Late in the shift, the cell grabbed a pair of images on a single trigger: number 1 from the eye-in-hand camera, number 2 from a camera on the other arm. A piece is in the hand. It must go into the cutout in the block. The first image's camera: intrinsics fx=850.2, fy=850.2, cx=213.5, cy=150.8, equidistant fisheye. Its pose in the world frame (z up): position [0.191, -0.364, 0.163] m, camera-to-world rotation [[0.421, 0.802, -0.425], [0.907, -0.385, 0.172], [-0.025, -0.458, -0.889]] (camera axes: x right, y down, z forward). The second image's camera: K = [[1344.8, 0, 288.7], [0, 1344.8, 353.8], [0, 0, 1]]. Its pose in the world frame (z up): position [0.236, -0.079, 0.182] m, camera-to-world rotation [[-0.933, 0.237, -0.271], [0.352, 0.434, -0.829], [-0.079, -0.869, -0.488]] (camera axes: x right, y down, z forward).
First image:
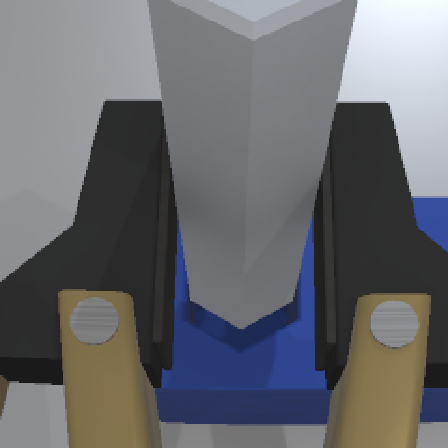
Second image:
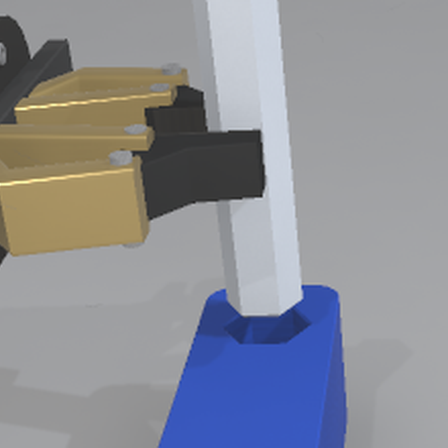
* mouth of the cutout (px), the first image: (241, 287)
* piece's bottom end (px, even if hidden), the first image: (241, 274)
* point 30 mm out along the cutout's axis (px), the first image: (242, 213)
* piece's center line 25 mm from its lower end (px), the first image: (244, 210)
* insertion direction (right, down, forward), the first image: [0.03, 0.46, 0.89]
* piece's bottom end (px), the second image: (265, 302)
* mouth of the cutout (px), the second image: (266, 324)
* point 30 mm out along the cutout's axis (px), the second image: (254, 206)
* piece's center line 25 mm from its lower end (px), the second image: (255, 203)
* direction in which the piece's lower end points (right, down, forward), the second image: [0.08, 0.87, 0.49]
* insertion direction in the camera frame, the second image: [0.08, 0.87, 0.49]
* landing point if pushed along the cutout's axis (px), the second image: (267, 324)
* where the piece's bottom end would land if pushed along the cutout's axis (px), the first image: (241, 286)
